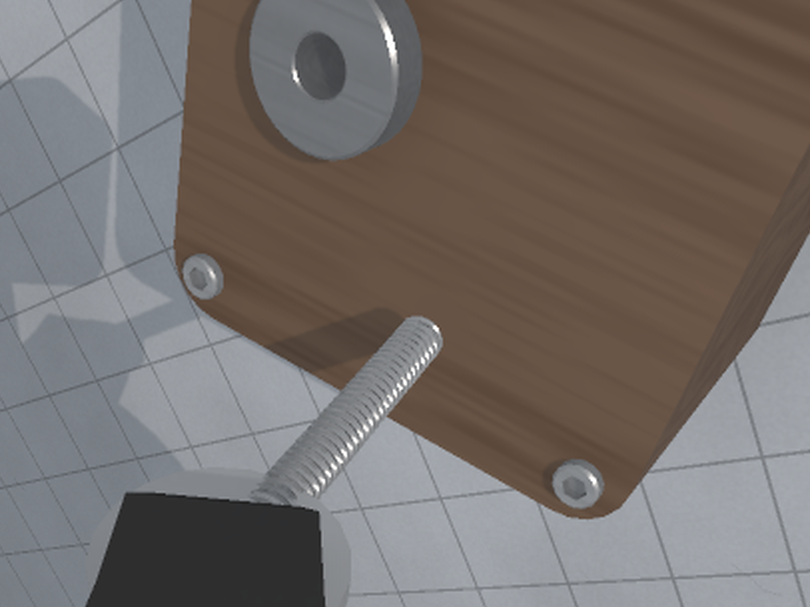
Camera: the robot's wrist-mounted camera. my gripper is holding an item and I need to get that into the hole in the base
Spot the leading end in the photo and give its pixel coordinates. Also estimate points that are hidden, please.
(422, 336)

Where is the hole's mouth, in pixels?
(318, 67)

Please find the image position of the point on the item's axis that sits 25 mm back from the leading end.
(303, 474)

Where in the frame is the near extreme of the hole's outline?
(340, 52)

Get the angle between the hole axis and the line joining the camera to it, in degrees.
37.0°

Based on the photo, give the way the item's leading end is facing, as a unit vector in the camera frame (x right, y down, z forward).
[0.45, -0.61, 0.65]

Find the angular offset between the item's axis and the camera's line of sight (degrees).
38.9°

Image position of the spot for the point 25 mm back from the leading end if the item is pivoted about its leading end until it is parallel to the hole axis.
(277, 442)

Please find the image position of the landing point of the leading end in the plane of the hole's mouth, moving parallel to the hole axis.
(428, 331)

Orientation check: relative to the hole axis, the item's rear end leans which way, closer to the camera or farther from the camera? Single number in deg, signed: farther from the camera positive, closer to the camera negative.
-1.6

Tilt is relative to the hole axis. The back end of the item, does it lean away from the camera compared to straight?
No

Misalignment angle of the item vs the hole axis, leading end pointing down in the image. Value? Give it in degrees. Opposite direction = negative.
-8.1

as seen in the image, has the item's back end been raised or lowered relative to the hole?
it's been lowered.
